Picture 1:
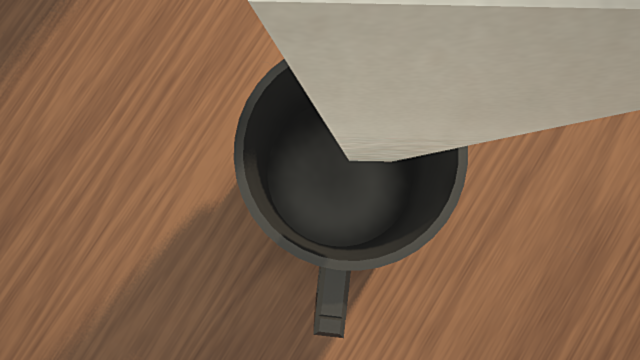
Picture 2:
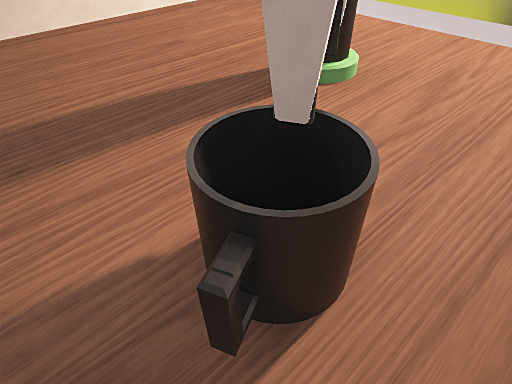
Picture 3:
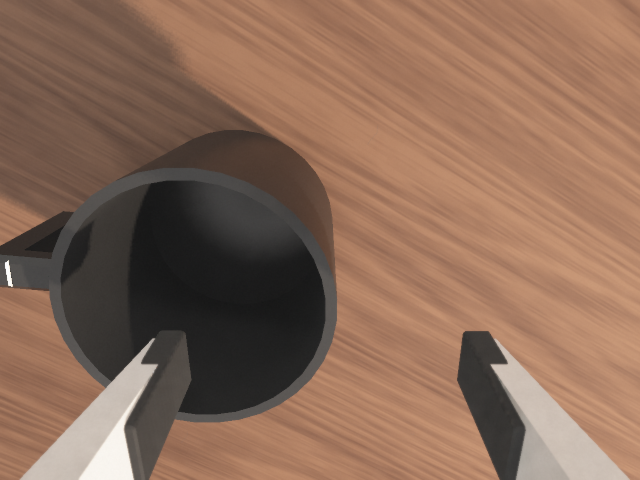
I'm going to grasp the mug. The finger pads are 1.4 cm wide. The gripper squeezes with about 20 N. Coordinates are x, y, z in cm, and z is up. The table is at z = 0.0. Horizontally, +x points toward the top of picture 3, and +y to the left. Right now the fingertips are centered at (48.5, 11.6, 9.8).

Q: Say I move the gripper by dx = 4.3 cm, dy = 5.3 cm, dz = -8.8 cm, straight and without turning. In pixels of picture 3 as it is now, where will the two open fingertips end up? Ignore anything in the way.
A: (111, 145) and (286, 145)

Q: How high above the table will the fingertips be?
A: 1.0 cm

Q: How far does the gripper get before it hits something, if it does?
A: About 5.2 cm

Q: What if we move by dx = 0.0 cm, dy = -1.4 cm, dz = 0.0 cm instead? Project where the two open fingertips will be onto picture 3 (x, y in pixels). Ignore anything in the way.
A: (239, 356) and (509, 356)
